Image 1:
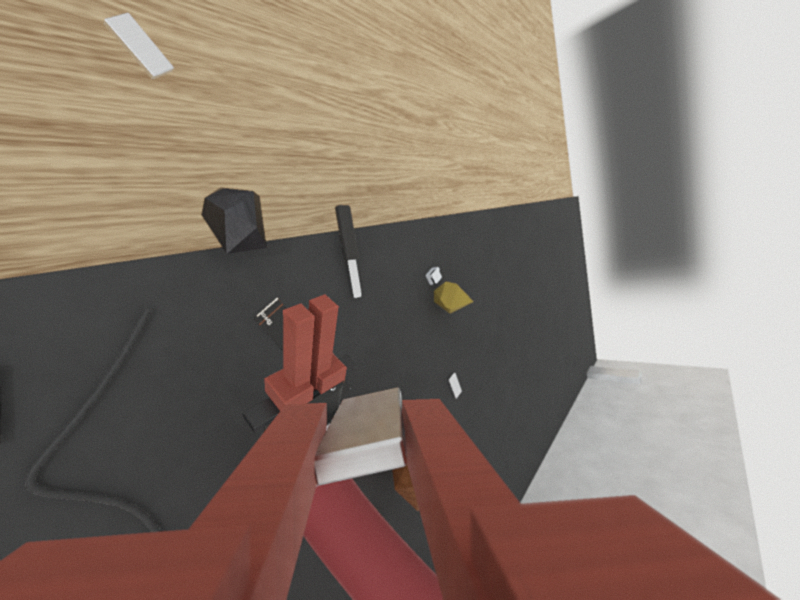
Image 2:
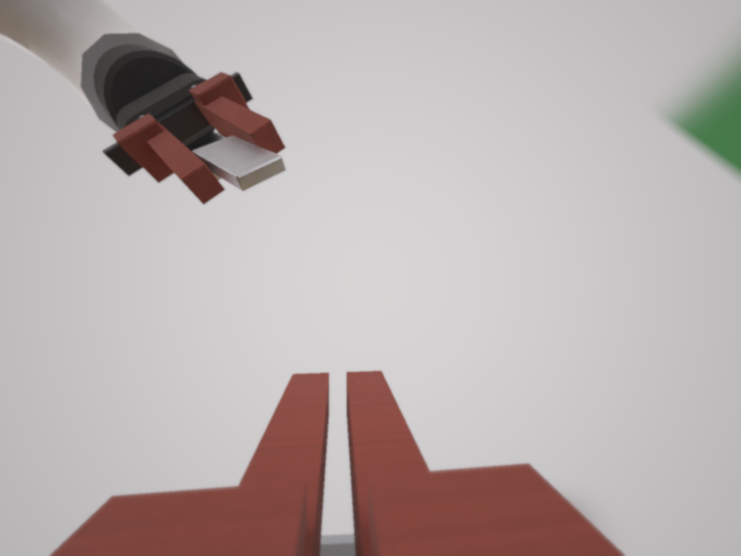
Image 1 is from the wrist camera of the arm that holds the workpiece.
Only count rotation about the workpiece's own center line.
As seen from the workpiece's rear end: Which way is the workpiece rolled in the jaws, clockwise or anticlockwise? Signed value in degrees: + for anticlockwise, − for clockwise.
12
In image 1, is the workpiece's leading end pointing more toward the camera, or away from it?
Away
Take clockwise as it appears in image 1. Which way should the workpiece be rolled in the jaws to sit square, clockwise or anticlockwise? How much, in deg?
Clockwise, 12 degrees
